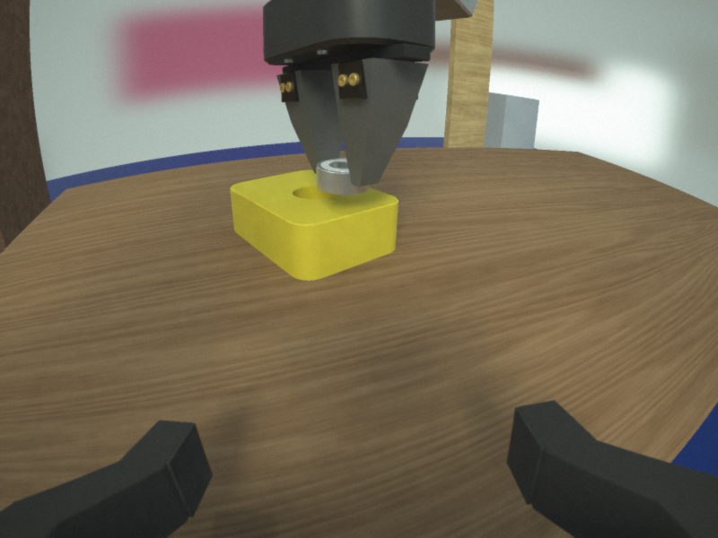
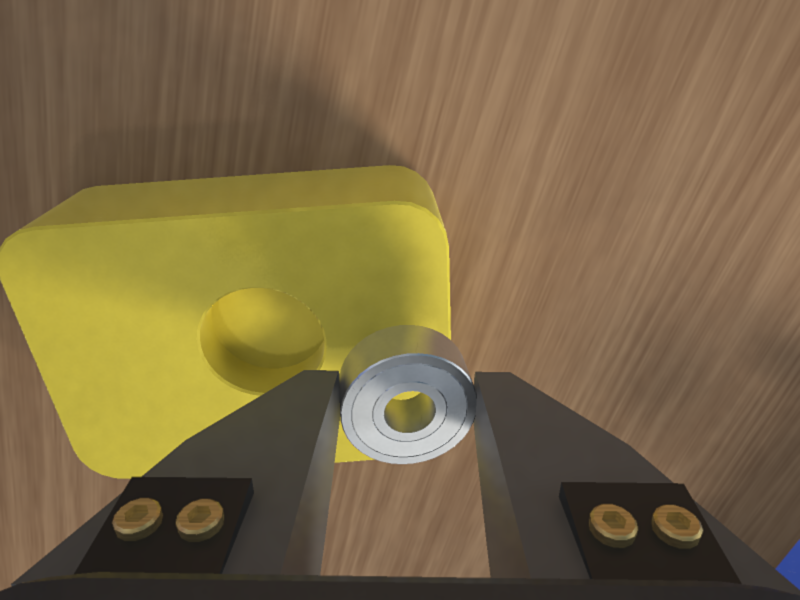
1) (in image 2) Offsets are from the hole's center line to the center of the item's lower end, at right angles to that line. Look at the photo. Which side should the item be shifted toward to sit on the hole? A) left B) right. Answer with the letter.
A
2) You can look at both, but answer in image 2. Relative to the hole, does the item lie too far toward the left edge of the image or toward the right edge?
It lies too far toward the right edge.
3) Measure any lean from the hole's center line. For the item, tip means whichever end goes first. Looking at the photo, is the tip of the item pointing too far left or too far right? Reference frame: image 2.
It's pointing too far left.
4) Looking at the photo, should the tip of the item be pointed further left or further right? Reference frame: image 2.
It should be pointed further right.
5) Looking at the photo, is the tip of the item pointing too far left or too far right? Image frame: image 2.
It's pointing too far left.
